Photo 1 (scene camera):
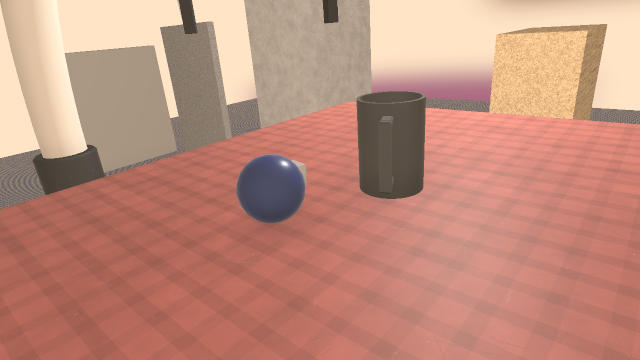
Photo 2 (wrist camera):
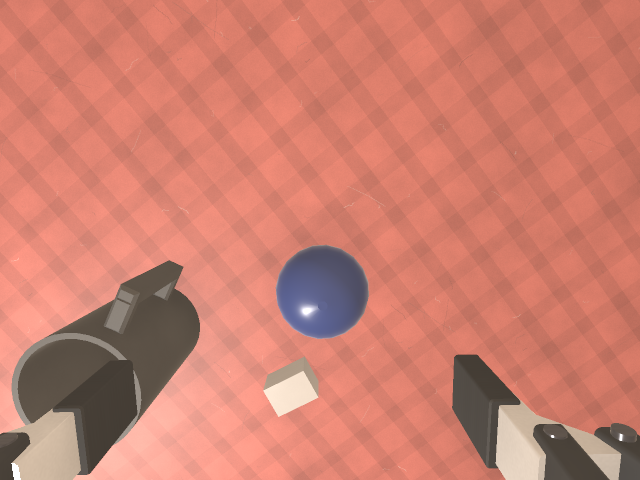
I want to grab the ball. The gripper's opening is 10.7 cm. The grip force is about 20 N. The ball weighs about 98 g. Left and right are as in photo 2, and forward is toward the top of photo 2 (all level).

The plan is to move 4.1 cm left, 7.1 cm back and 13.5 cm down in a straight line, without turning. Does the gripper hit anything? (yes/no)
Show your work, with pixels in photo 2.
Path of the gripper's tip: (294, 385) to (251, 376)
Height above the table: 18.1 cm to 4.6 cm
After 11.4 cm, a finger hits the mug at (140, 389).
Answer: yes
